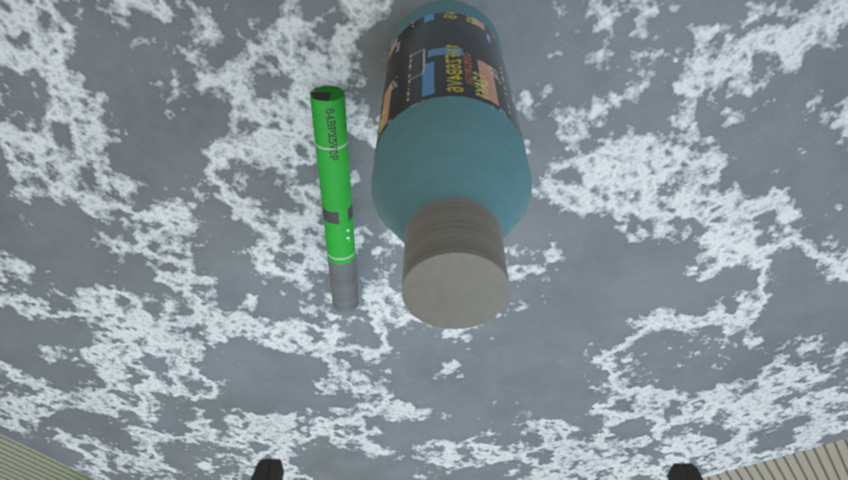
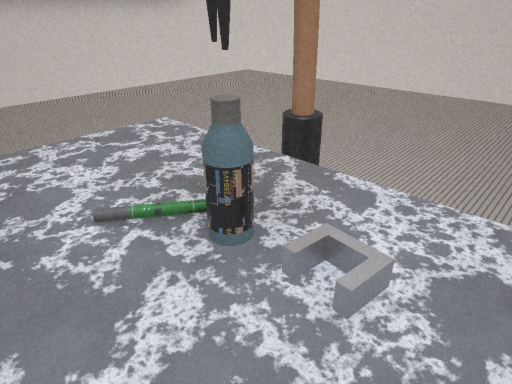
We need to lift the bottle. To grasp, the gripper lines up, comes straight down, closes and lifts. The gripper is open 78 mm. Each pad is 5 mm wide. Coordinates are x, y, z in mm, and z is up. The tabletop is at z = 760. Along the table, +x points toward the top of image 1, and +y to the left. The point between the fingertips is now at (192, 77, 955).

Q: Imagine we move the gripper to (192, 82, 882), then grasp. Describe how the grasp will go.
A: It's held firmly, and lifts cleanly.

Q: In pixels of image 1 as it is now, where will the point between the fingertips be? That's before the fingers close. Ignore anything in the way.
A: (444, 234)

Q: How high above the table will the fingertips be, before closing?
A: 122 mm

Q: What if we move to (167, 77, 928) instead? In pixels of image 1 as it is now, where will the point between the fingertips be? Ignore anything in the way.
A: (464, 417)

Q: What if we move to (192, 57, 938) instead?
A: (558, 393)

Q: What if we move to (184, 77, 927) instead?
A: (467, 375)
